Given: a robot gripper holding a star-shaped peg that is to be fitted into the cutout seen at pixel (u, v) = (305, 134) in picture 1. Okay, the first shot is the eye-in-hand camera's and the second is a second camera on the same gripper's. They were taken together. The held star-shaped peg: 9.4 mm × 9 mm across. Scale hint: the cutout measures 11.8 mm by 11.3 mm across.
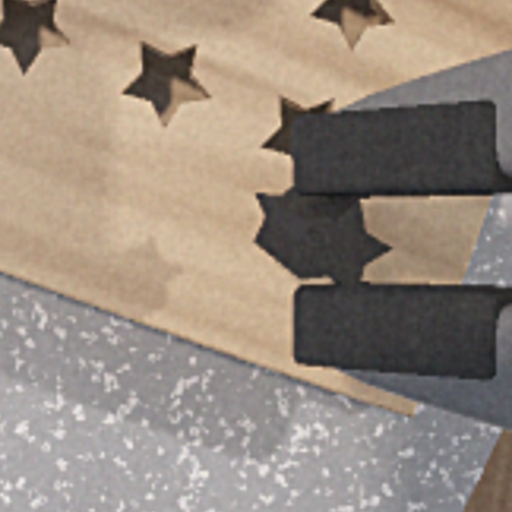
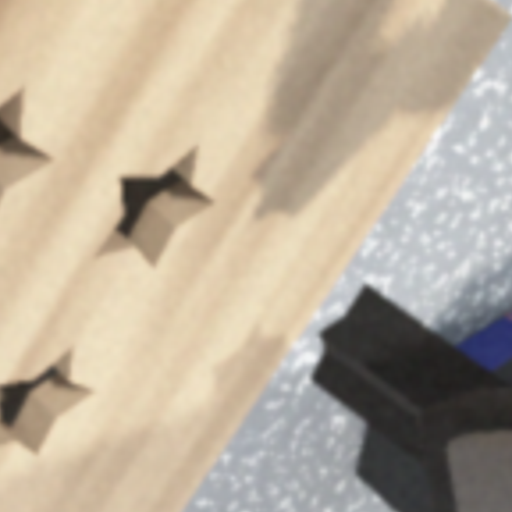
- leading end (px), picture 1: (287, 217)
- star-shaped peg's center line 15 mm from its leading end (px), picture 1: (316, 233)
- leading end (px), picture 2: (345, 331)
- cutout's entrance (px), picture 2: (157, 210)
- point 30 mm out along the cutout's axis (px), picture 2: (429, 458)
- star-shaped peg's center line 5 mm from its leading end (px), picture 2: (393, 365)
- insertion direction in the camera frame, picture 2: [-0.70, -0.63, 0.33]
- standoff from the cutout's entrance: 12.9 mm
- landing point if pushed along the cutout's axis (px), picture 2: (241, 238)
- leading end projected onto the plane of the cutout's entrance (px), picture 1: (269, 219)
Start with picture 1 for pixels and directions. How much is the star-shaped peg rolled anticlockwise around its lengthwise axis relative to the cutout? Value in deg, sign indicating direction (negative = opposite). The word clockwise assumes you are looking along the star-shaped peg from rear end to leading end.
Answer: +20
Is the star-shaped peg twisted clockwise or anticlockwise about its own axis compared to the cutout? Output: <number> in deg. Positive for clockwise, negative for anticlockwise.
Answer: -20
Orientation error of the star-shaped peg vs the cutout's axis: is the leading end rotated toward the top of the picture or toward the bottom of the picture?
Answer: up
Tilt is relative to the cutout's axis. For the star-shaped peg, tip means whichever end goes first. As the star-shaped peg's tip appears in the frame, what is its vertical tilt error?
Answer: Tip tilted up
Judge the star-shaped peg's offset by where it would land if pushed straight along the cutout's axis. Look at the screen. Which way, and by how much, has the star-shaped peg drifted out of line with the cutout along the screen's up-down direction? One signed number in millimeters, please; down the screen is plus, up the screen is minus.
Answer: +10.9 mm
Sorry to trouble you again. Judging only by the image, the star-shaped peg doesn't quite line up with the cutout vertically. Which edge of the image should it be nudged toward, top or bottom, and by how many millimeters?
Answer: Top, 10.9 mm
